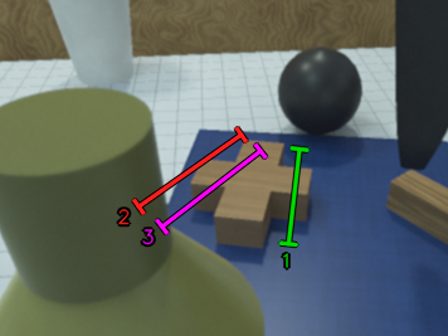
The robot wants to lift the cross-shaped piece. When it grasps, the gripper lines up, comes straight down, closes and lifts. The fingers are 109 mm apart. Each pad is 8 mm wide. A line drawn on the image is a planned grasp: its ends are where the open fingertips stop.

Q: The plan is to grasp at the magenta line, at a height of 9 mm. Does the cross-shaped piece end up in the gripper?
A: Yes
